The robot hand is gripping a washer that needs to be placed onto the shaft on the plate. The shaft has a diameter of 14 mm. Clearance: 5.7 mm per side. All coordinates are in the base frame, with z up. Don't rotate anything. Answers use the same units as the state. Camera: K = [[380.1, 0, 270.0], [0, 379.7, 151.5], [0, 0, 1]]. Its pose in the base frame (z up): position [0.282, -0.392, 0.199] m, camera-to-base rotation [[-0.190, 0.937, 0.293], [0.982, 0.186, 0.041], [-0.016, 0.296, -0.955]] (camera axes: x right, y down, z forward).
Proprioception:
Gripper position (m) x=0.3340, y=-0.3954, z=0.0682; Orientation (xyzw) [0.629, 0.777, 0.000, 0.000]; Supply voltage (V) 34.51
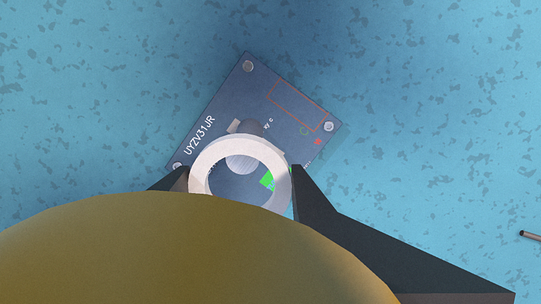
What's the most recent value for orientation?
[0.629, 0.777, 0.000, 0.000]
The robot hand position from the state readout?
x=0.3340, y=-0.3954, z=0.0682
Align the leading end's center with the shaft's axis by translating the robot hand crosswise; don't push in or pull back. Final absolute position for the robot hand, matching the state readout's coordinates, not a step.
x=0.3302, y=-0.3970, z=0.0682
